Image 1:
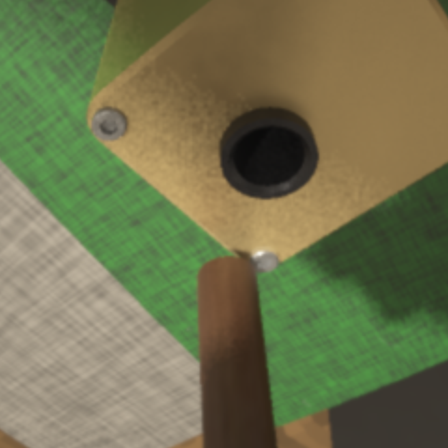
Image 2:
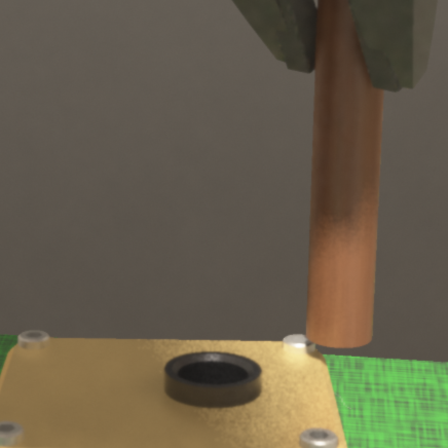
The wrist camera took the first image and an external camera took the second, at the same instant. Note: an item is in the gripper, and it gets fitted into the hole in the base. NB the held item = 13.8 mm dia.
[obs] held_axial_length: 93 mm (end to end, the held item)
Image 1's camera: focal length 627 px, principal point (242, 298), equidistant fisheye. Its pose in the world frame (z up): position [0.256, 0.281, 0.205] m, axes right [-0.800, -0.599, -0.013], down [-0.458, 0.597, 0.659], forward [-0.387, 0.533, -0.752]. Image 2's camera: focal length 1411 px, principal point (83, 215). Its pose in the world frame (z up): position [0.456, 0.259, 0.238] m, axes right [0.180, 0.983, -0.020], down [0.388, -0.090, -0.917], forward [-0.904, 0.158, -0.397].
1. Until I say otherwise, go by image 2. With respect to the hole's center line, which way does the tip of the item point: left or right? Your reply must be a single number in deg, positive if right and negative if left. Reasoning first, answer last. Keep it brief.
Tip at (338, 336)
50 mm back along its center line: (348, 103)
If it were straight, that would be at (348, 103)
The difference has a component of 0.0 px left
At about 5.04 px/mm, that's 0.0 / 5.04 = 0.0 mm
Its rear end leans asin(0.0 / 50) = 0° that way
Answer: 0
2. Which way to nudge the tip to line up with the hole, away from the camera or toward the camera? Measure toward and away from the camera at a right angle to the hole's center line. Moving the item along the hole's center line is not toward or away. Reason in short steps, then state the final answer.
Image 2: tip at (338, 336), hole at (212, 368)
Image 1: tip at (226, 277), hole at (269, 160)
Let g be the gap along the axis, d the offset away from image 2's camera, and s the offset to the right in image 2
s ≈ 25.4 mm
In image 2 it looks 7.5 mm out along the axis: 0.93 g + 0.37 d - 0.02 s = 7.5
In image 1 it looks 24.4 mm out along the axis: 0.58 g + 0.74 d + 0.34 s = 24.4
Solving: g = 0.2 mm, d = 21.1 mm
Answer: Toward
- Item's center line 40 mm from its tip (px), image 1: (238, 429)
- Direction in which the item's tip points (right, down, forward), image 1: [-0.07, -0.73, 0.68]
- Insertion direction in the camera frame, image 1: [-0.07, -0.73, 0.68]
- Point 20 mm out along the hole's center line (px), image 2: (214, 273)
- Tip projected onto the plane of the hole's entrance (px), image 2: (338, 336)
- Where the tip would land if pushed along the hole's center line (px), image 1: (226, 277)
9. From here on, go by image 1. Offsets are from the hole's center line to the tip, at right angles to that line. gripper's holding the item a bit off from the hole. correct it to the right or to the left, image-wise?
to the right
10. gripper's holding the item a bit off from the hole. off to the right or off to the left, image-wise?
to the left
